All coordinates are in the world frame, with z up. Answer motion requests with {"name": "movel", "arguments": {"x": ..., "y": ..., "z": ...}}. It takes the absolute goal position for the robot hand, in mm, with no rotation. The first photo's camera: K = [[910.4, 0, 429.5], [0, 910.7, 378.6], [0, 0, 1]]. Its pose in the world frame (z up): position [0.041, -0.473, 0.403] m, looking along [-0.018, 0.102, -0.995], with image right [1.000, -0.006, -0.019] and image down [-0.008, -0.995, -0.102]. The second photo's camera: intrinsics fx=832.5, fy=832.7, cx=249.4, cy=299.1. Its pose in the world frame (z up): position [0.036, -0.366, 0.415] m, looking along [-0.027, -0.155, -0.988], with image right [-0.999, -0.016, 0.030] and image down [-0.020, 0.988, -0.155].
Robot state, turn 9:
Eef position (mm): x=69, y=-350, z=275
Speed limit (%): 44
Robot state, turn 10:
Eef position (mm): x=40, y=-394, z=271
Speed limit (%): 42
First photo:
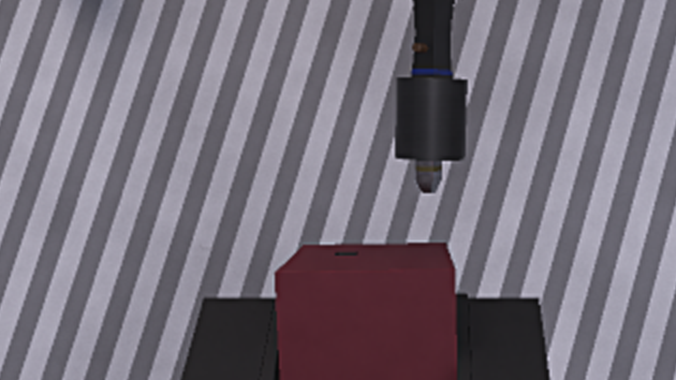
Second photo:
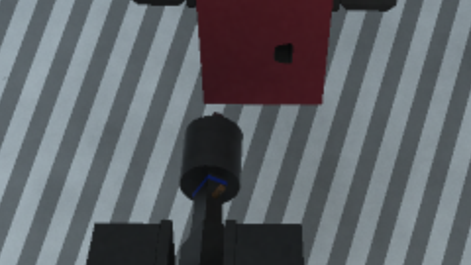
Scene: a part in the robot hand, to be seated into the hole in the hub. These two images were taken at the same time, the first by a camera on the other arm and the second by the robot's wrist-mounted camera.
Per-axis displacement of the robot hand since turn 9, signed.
x=-29, y=-44, z=-4
